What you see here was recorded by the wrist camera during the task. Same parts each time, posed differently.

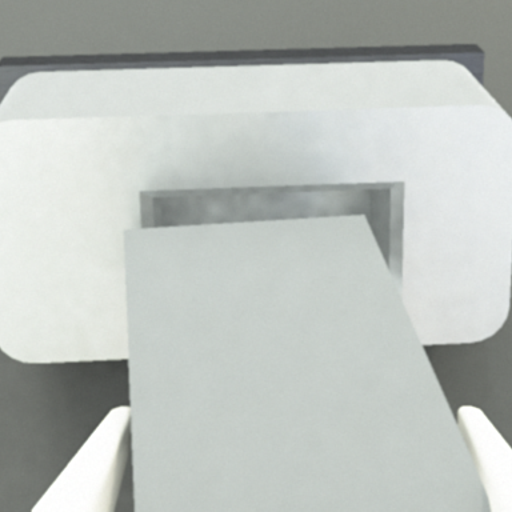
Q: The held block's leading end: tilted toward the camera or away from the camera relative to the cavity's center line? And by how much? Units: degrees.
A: Toward, 7.7°
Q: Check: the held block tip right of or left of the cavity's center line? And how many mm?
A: Left, 5.1 mm
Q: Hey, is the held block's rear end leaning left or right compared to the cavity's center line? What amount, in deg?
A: Right, 4.1°
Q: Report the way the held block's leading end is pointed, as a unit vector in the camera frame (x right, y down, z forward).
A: [-0.16, -0.43, 0.89]
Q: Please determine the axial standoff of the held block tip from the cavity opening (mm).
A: 5.8 mm

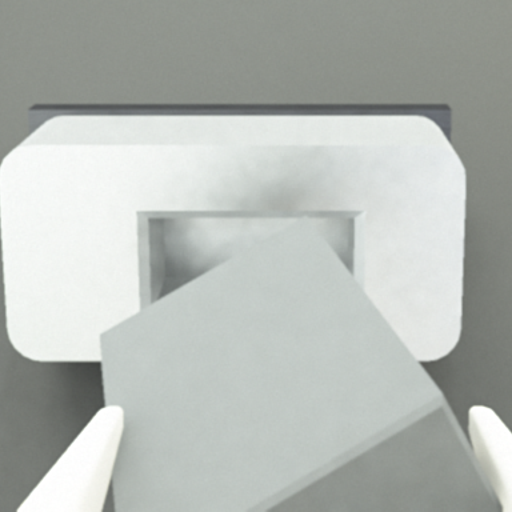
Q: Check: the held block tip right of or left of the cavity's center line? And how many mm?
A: Left, 2.6 mm
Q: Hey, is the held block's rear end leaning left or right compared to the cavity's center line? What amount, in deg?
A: Right, 11.8°
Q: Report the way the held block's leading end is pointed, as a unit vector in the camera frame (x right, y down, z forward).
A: [-0.21, -0.23, 0.95]
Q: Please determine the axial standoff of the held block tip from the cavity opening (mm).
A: 31.6 mm

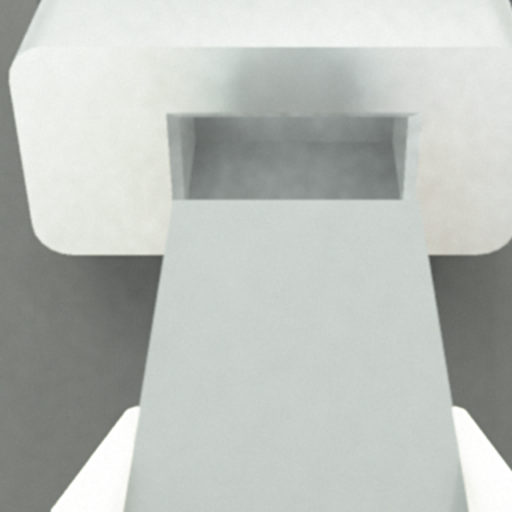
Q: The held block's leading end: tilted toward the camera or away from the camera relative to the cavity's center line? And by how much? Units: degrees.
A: 0.0°
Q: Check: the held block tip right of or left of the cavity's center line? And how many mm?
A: Right, 0.4 mm
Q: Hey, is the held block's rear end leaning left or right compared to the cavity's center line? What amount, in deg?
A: 0.0°
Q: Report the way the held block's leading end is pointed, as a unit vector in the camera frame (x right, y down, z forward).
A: [0.00, -0.54, 0.84]
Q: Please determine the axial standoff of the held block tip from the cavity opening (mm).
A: 21.0 mm

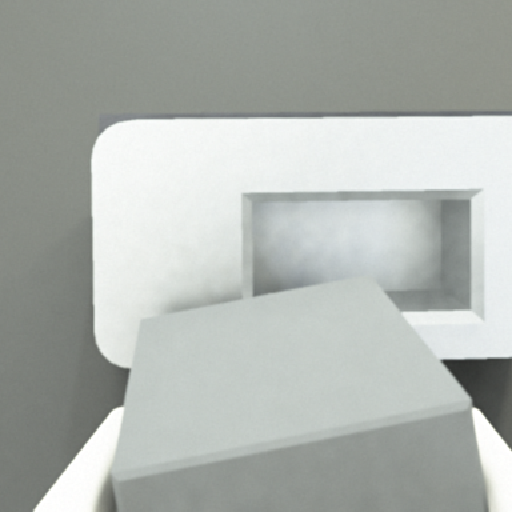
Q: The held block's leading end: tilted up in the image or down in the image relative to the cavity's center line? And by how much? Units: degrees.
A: Up, 2.9°
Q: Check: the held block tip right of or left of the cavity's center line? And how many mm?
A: Left, 18.7 mm
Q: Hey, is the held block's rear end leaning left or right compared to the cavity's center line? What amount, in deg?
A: Left, 0.1°
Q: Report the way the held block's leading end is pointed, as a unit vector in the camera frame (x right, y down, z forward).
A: [-0.09, -0.09, 0.99]
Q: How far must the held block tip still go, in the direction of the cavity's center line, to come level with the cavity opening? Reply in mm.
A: Can't tell exactly from nearly end-on: roughly 3 to 24 mm. A side view would help.

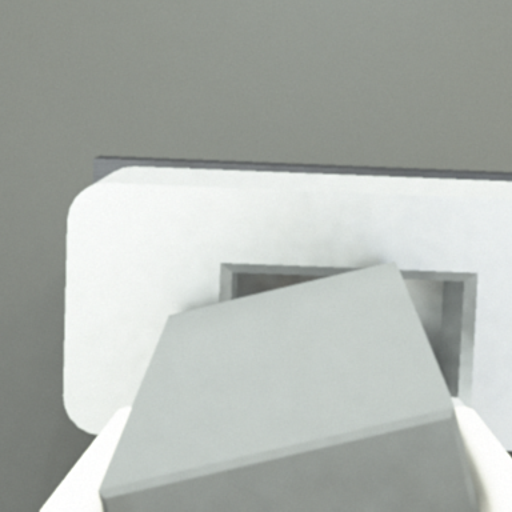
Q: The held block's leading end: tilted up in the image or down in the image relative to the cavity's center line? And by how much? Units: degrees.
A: Up, 2.9°
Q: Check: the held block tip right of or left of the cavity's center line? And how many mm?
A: Left, 8.8 mm
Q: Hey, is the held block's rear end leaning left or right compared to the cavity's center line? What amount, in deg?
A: Left, 0.2°
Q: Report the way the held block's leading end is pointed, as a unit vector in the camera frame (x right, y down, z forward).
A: [0.00, -0.13, 0.99]
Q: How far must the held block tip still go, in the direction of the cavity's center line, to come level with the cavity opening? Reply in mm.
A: Can't tell exactly from nearly end-on: roughly 0 to 15 mm. A side view would help.

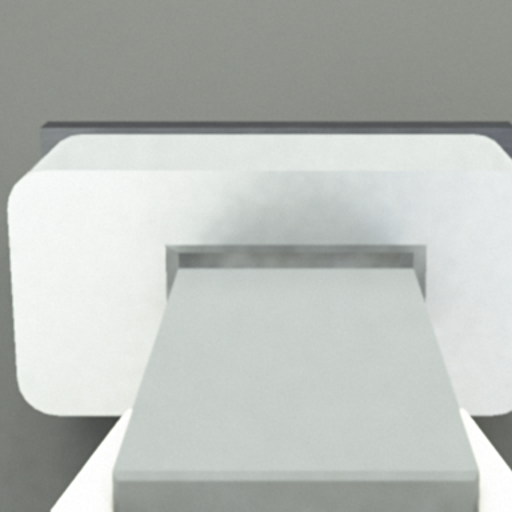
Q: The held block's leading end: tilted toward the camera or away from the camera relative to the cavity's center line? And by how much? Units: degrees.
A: 0.0°
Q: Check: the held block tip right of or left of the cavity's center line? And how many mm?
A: 0.0 mm
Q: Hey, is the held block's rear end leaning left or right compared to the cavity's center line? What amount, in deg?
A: 0.0°
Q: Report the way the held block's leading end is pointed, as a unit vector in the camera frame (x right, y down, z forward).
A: [0.00, -0.21, 0.98]
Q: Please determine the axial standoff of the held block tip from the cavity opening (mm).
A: 4.0 mm

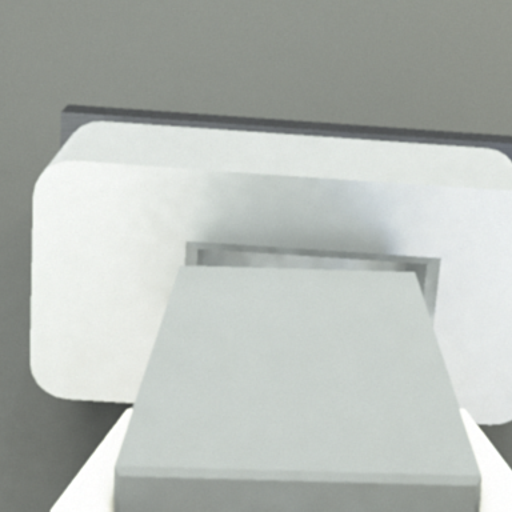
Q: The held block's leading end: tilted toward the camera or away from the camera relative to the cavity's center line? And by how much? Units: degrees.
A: Away, 2.0°
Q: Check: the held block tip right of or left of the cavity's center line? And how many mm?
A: Left, 2.3 mm
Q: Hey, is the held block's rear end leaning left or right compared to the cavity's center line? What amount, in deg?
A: Left, 1.0°
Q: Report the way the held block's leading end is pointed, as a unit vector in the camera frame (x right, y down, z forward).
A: [0.00, -0.21, 0.98]
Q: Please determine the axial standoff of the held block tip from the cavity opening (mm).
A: 8.1 mm

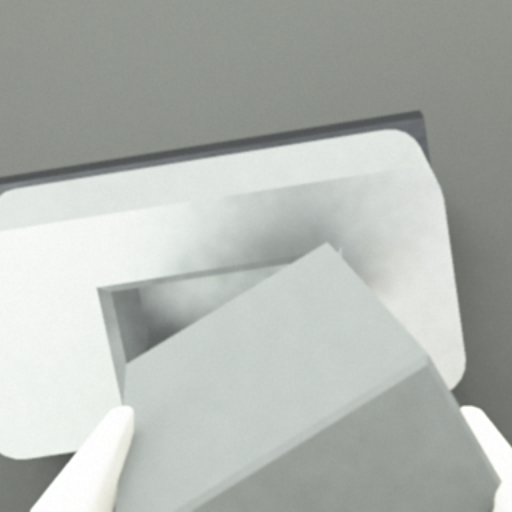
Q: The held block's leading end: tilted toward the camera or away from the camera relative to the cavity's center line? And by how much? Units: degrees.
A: Away, 9.0°
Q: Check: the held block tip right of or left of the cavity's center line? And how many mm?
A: Right, 4.9 mm
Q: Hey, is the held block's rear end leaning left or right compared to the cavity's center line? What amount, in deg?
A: Right, 6.3°
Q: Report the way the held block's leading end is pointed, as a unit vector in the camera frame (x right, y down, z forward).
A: [-0.13, -0.09, 0.99]
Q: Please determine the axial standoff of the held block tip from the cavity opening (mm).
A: 13.5 mm
